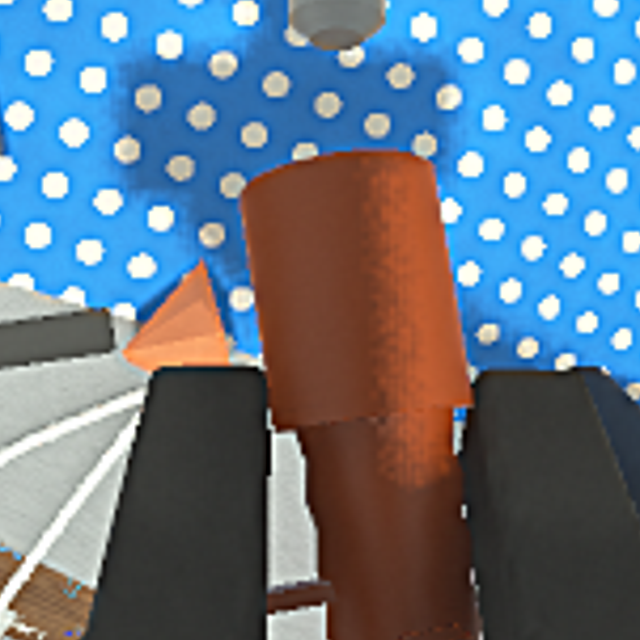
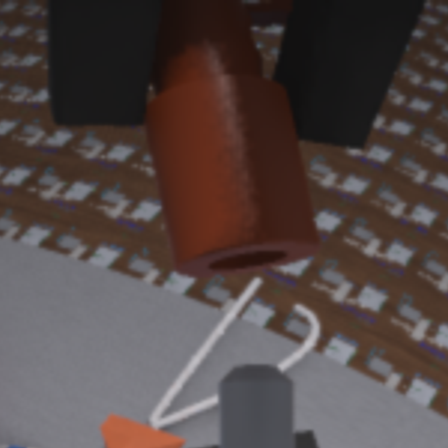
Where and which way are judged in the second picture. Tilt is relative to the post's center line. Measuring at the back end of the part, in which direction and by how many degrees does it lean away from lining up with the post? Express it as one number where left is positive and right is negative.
+9°

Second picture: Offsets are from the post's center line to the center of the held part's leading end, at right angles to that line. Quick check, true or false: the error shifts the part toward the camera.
False

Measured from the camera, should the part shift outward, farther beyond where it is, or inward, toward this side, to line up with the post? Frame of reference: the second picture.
Inward

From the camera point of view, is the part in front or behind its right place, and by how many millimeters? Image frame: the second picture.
Behind, 1.5 mm
